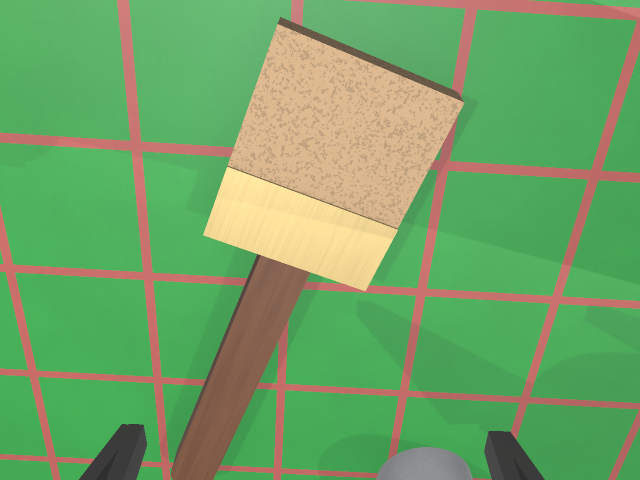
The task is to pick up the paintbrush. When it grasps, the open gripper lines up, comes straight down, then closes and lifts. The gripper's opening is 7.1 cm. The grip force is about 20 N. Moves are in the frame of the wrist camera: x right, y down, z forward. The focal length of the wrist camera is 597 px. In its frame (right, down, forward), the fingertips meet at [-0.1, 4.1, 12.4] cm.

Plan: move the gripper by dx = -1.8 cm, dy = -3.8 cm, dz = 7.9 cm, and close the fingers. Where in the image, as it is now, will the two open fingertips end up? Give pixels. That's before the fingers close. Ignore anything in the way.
[161, 247] and [369, 251]

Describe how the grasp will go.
A finger hits the paintbrush on the way in.
